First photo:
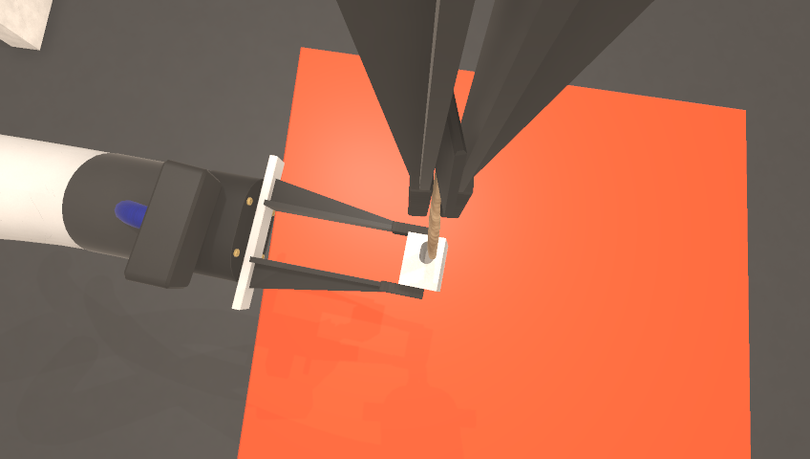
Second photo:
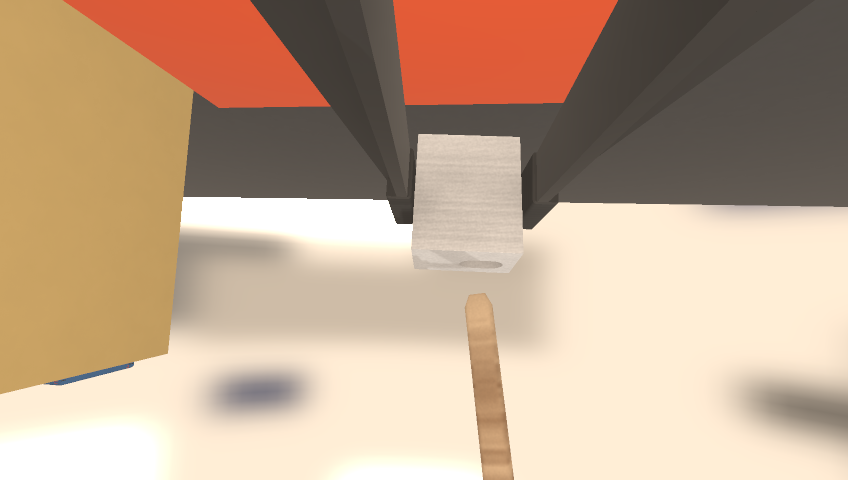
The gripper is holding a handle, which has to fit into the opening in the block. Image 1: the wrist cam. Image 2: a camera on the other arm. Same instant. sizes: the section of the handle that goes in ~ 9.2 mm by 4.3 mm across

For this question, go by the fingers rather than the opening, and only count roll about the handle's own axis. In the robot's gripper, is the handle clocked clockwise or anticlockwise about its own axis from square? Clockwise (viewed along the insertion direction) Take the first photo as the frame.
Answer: anticlockwise
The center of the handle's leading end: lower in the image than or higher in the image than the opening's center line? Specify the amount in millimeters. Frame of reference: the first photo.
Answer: 1.5 mm lower
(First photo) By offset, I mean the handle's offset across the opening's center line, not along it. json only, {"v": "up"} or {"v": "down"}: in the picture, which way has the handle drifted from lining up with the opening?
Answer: {"v": "down"}
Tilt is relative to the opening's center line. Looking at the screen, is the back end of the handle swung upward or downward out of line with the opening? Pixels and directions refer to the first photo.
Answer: upward
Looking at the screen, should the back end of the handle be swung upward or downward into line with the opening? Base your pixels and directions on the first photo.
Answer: downward
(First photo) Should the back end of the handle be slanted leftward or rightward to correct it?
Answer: It should be slanted leftward.
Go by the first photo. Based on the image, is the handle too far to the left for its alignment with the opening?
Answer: No
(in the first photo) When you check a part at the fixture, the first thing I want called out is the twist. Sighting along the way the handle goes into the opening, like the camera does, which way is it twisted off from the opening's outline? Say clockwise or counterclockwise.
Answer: counterclockwise
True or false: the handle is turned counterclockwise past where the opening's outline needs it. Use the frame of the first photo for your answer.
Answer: True
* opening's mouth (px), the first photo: [427, 252]
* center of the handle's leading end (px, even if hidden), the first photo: [431, 253]
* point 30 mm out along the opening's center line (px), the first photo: [422, 246]
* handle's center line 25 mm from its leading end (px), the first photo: [432, 243]
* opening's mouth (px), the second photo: [480, 264]
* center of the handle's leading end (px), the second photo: [477, 294]
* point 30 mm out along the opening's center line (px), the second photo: [480, 360]
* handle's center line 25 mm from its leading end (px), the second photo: [486, 373]
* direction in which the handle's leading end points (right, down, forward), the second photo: [-0.08, -0.97, 0.25]
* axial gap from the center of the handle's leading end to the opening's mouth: 9.1 mm
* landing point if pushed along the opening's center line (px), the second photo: [477, 267]
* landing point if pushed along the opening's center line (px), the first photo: [432, 254]
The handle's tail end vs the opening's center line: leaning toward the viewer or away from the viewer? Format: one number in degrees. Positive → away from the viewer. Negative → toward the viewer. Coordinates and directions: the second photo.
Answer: 5.1
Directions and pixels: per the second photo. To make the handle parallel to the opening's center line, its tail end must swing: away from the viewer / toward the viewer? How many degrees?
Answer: 5.1° toward
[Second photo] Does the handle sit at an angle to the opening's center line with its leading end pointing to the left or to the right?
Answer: left
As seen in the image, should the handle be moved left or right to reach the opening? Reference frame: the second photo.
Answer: Right
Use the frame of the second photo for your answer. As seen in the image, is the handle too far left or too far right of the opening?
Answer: Too far left
